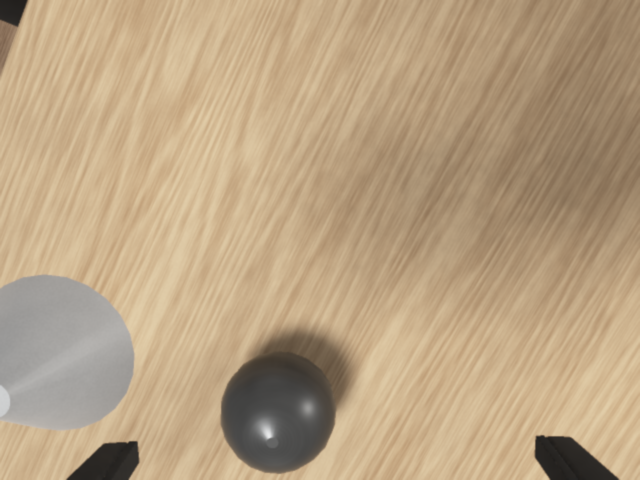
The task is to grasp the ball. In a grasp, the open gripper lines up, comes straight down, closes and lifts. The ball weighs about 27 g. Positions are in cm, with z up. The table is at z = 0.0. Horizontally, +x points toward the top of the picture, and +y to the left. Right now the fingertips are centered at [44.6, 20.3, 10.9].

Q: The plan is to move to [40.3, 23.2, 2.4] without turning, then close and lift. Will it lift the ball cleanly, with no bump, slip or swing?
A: Yes

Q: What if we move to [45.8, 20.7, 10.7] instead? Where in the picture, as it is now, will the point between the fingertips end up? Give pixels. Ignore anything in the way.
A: [313, 388]

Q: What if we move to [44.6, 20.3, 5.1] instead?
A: [332, 342]

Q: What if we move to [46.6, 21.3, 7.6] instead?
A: [294, 304]

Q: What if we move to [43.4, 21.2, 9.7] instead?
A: [294, 467]
